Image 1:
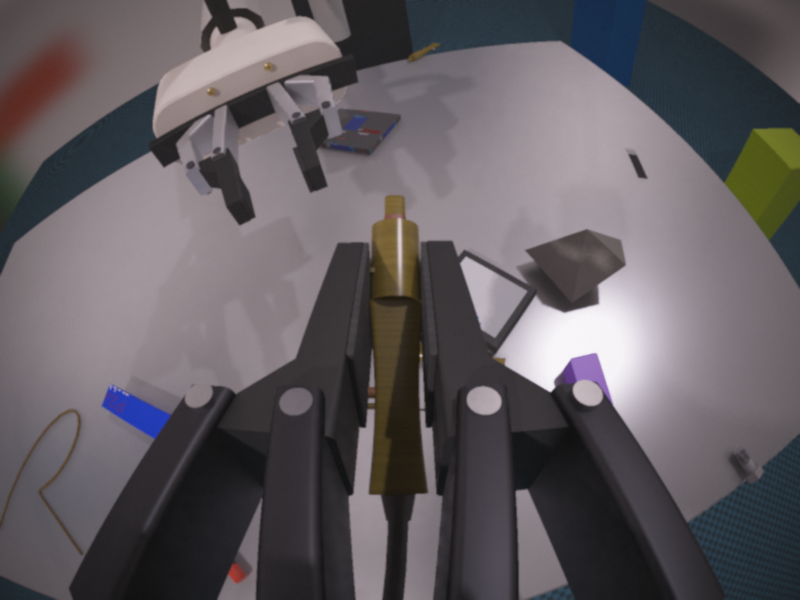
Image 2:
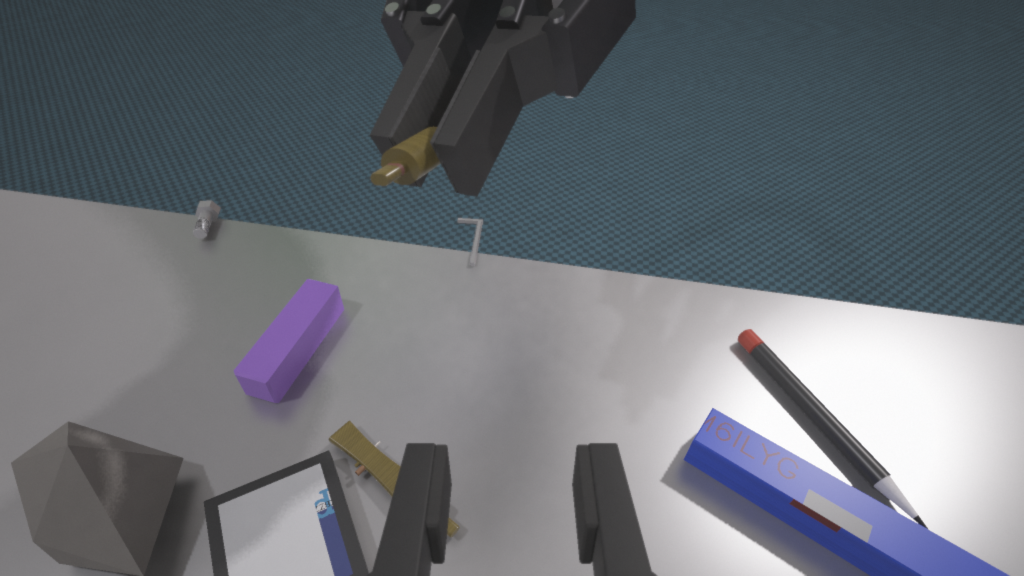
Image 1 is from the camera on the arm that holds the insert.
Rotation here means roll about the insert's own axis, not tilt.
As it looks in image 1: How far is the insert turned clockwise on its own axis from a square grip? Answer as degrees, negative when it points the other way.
6
